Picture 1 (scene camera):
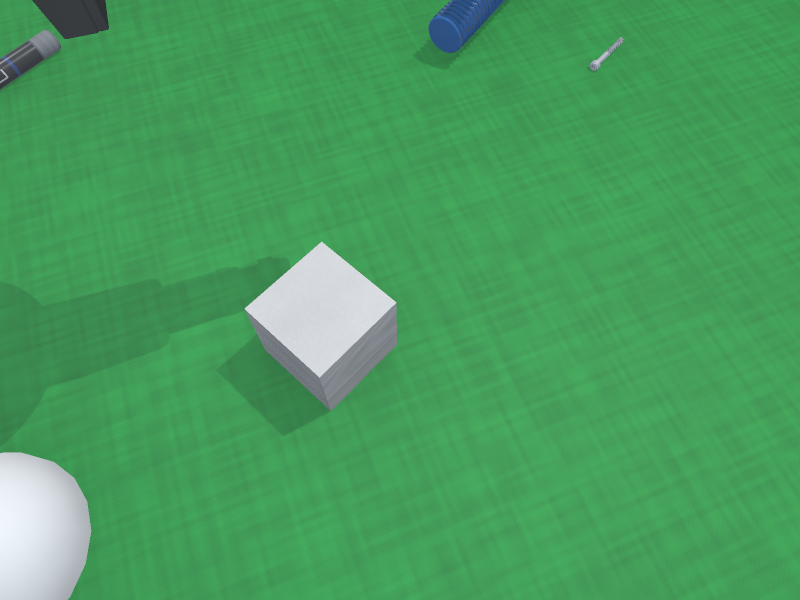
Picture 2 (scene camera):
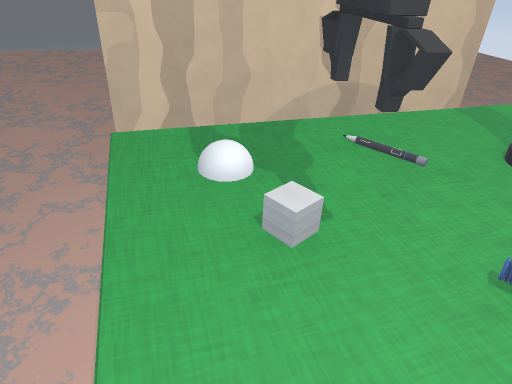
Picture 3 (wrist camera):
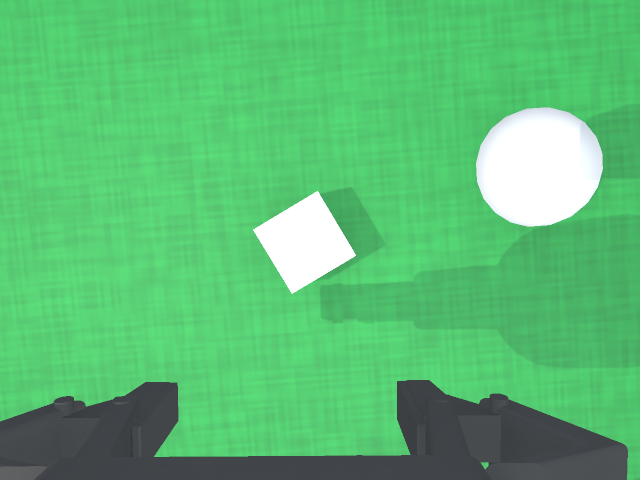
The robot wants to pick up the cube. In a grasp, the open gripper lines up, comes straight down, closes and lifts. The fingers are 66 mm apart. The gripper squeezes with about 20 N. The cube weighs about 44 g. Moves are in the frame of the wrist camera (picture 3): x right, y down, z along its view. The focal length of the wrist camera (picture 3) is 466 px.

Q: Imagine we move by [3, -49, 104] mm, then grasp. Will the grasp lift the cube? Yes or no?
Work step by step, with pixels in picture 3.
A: Open fingertips: [244, 239] and [369, 239]
Their height above the table: 19 mm
Way in: clear.
The fingers overlap it by 17 mm from their tips.
Width at the pads: 48 mm
Once gripped, the pads press on it about 15° from head-on.
Weight: about 44 g
Center of mass: [305, 240], 1 mm horizontally from the middle of where it's gripped
The pads can hold that.
Answer: Yes

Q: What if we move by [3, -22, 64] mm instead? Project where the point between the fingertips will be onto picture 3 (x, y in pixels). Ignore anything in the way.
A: [303, 301]

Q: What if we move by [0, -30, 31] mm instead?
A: [293, 291]

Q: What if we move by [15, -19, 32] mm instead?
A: [334, 318]

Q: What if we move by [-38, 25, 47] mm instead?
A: [202, 422]

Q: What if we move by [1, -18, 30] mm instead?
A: [296, 323]

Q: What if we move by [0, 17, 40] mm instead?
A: [294, 410]

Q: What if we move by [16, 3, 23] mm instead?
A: [337, 385]
